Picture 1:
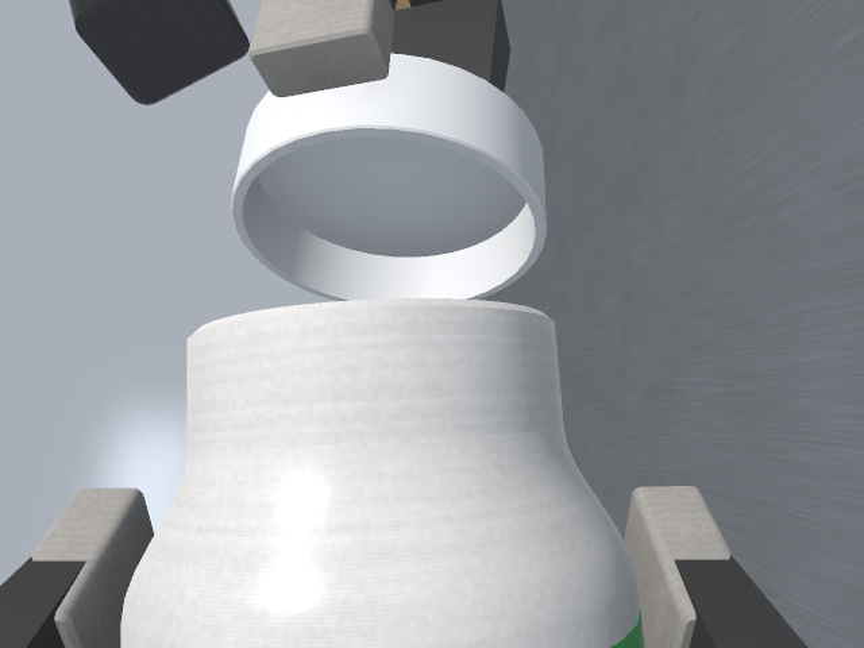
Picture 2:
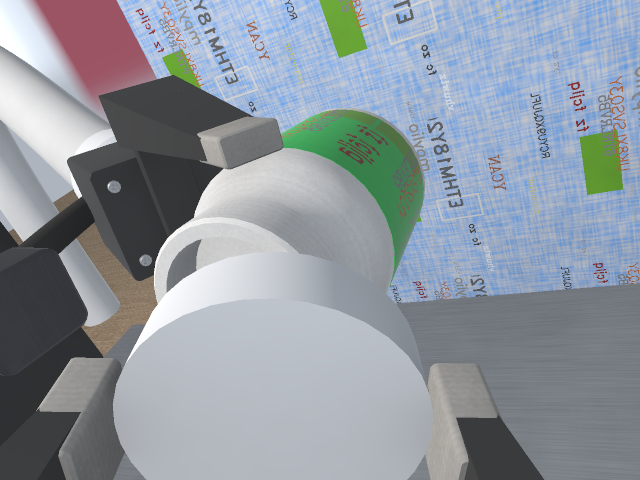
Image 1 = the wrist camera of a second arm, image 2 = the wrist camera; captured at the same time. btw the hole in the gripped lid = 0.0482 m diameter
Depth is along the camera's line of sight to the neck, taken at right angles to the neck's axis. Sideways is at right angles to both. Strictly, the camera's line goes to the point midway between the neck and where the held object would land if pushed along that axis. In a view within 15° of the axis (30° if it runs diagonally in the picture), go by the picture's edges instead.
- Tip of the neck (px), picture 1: (375, 332)
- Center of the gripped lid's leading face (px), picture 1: (389, 238)

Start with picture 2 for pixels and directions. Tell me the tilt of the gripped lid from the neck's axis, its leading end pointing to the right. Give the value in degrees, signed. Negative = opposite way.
-17

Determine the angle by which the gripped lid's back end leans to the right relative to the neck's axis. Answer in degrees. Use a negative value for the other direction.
17
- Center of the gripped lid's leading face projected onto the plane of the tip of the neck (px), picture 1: (395, 348)
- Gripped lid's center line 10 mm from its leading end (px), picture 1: (394, 190)
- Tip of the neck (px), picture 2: (237, 311)

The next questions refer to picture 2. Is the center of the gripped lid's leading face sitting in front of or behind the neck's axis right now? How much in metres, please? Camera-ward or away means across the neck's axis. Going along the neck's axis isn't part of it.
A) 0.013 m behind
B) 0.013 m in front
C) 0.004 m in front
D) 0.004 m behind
B
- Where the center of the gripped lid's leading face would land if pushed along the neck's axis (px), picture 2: (313, 317)
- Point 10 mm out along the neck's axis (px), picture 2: (215, 336)
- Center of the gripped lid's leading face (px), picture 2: (280, 371)

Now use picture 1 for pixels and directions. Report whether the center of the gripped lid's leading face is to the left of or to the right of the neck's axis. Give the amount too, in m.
Right, 0.003 m

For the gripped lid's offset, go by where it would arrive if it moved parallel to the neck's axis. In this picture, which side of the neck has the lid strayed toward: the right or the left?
It has strayed toward the right.
